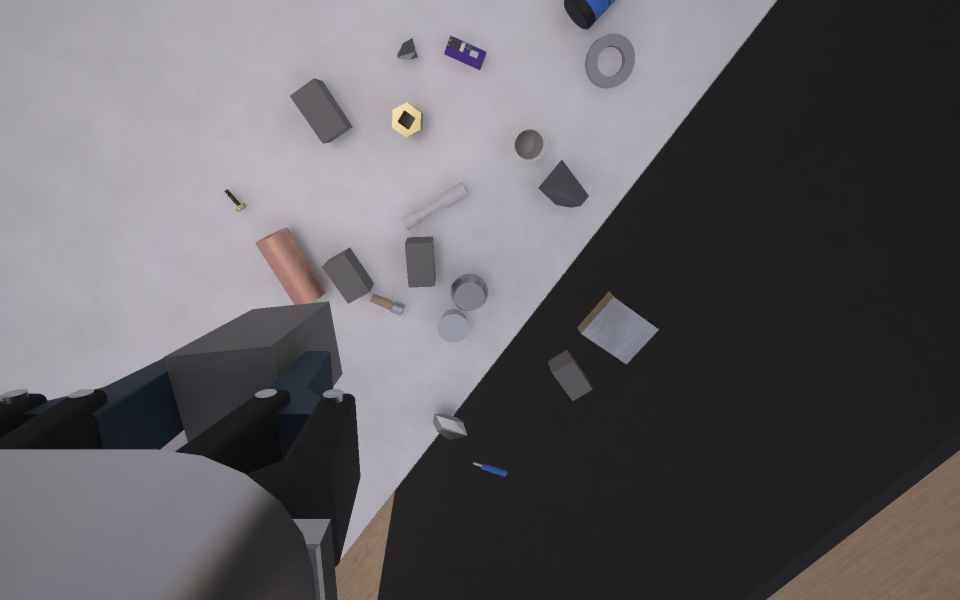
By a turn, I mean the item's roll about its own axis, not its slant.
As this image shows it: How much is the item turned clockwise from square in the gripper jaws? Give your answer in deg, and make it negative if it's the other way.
-6
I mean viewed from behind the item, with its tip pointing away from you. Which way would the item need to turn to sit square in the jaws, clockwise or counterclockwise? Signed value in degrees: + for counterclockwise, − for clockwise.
-6
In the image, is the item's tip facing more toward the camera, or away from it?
Away
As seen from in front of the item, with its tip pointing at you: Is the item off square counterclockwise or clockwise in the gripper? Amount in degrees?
Clockwise, 6°
